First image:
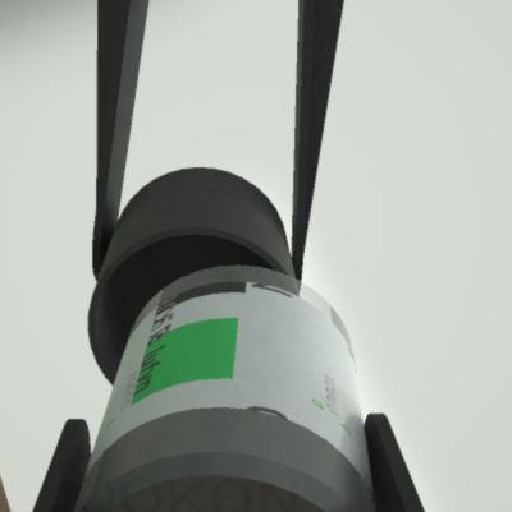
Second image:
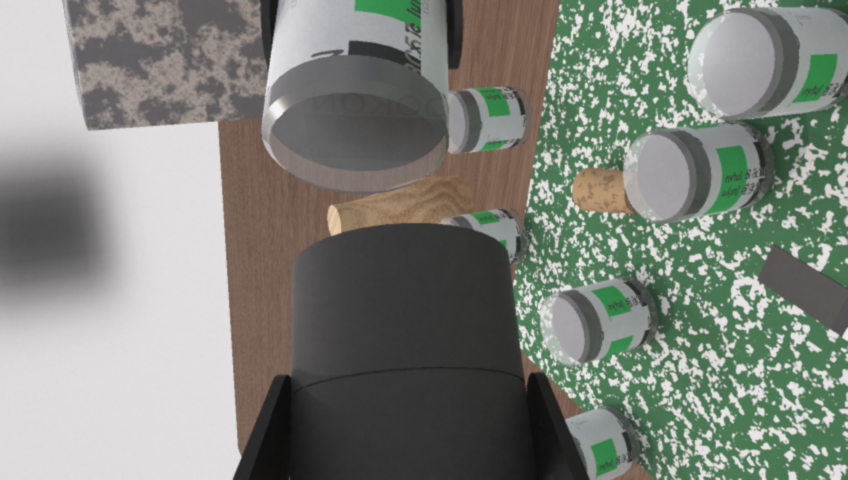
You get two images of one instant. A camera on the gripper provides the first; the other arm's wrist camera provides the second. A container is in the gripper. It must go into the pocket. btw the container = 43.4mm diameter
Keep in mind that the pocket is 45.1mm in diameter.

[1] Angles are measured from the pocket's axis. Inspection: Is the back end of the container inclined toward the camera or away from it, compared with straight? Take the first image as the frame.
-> The back end is inclined 4° away from the camera.
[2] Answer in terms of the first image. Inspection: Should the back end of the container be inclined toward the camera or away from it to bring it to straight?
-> The back end should be inclined 4° toward the camera.
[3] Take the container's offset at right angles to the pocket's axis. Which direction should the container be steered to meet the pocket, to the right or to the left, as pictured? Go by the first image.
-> It should be steered to the left.
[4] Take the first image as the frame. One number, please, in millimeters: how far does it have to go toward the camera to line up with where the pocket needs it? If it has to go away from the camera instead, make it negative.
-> -6.6 mm
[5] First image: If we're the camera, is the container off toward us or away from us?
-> toward us
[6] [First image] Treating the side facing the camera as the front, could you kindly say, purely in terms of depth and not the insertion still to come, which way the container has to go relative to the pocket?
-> Toward the back
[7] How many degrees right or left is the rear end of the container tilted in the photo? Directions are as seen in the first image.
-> 4° left.
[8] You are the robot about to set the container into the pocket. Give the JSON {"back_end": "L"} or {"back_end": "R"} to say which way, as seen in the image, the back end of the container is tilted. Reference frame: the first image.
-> {"back_end": "L"}
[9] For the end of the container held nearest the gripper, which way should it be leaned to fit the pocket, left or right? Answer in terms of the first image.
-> right
